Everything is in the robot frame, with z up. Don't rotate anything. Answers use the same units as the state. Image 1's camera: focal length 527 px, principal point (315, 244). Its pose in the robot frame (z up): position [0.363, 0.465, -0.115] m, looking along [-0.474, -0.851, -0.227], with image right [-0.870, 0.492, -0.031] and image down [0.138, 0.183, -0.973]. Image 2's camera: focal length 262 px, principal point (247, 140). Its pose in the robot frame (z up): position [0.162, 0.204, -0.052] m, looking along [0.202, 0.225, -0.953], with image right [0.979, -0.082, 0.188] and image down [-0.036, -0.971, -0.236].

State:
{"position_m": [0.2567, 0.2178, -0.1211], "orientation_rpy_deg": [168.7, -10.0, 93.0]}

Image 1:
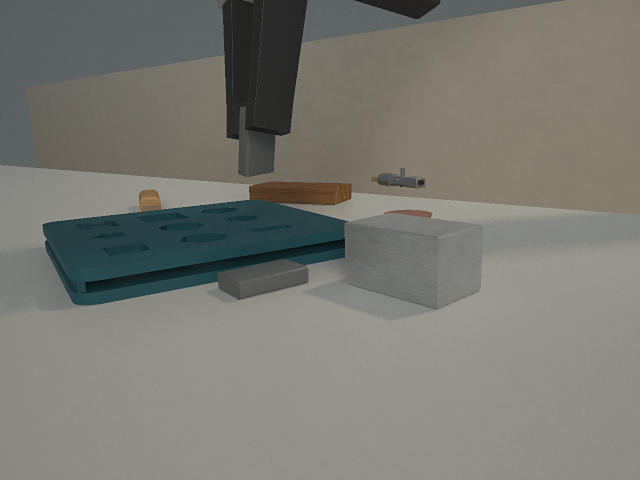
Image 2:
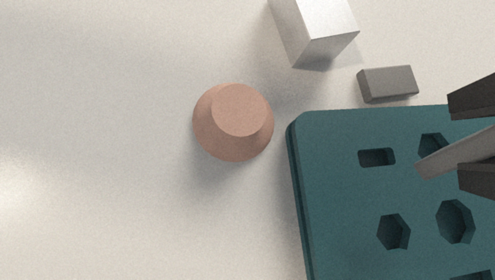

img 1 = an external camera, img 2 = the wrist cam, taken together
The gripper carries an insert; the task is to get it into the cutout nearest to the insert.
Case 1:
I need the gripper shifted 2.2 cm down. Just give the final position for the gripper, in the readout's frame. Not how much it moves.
[0.2567, 0.2178, -0.1431]
